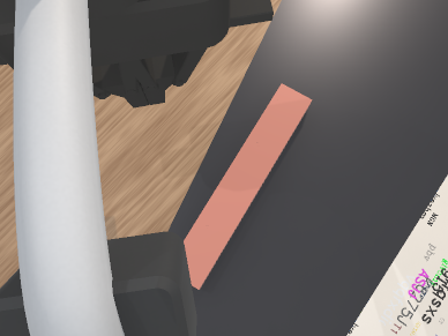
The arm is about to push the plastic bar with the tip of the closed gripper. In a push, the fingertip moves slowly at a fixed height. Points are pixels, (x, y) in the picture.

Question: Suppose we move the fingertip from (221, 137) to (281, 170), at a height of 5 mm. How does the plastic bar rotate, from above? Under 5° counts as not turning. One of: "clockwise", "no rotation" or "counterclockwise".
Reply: clockwise
